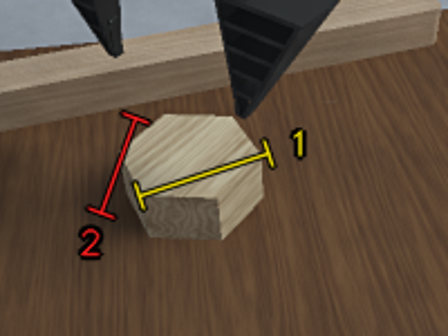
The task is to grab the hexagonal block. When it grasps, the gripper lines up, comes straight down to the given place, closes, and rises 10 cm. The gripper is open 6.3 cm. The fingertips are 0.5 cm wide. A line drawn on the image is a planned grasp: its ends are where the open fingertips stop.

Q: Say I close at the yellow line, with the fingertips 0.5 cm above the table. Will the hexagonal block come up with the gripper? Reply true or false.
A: false
